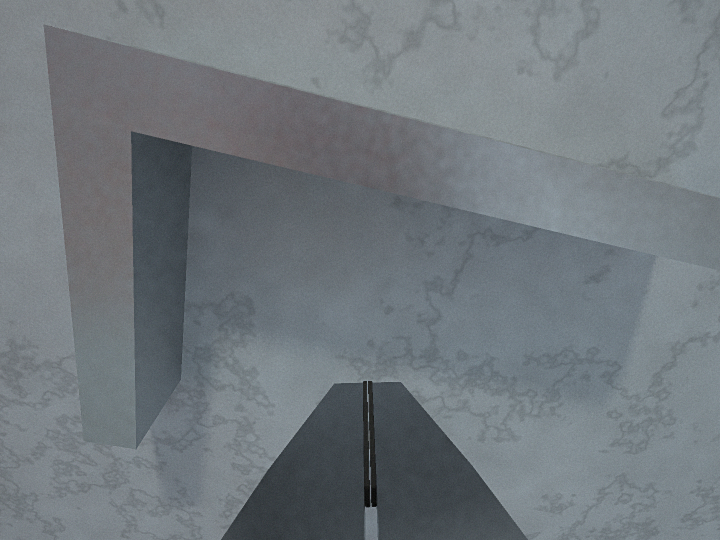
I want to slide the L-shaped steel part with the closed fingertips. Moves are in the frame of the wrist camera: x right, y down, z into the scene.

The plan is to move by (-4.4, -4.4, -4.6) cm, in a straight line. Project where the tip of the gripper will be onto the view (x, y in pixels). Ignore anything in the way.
(92, 202)

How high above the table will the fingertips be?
4.8 cm

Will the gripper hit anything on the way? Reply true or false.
false
